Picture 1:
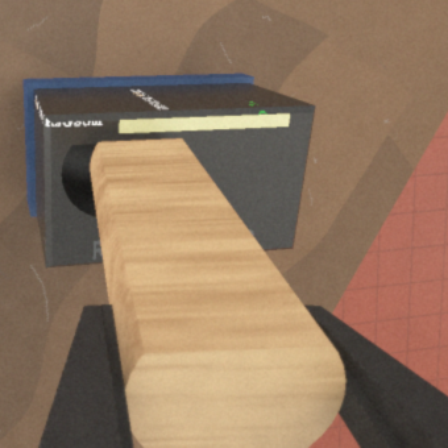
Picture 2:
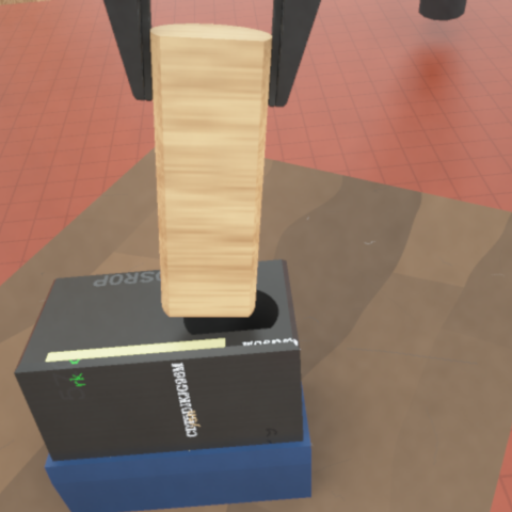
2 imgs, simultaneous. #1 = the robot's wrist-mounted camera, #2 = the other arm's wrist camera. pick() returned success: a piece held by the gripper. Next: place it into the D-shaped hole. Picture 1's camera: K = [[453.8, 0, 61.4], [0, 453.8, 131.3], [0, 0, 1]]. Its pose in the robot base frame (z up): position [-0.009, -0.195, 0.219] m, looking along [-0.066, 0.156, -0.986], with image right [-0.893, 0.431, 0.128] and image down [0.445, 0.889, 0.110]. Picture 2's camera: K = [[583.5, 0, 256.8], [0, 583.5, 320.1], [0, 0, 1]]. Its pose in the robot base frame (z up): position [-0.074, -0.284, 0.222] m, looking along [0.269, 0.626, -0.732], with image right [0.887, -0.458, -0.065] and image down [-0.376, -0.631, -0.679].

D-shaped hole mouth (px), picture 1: (111, 172)
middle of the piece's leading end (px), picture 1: (140, 166)
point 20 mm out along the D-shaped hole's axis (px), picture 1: (128, 198)
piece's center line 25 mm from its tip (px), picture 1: (156, 206)
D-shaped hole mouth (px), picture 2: (231, 313)
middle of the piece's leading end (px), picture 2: (208, 301)
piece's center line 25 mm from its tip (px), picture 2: (209, 231)
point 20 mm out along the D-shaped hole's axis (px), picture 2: (224, 264)
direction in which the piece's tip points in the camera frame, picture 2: [-0.06, 0.83, 0.56]
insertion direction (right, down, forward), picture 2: [0.07, 0.79, 0.60]
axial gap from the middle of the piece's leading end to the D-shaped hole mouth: 9 mm
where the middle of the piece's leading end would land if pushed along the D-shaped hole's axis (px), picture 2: (212, 324)
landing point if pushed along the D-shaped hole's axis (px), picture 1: (131, 156)
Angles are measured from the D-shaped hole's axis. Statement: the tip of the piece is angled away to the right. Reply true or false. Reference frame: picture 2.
false
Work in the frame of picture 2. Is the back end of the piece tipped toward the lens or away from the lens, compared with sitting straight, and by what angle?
Away from the lens, 2°
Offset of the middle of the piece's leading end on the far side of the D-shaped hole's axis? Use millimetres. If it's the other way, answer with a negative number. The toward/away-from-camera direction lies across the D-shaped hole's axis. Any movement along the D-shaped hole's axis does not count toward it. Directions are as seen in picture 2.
-4
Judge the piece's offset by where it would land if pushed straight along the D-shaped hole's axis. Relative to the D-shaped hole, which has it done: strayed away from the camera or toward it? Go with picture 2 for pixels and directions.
toward
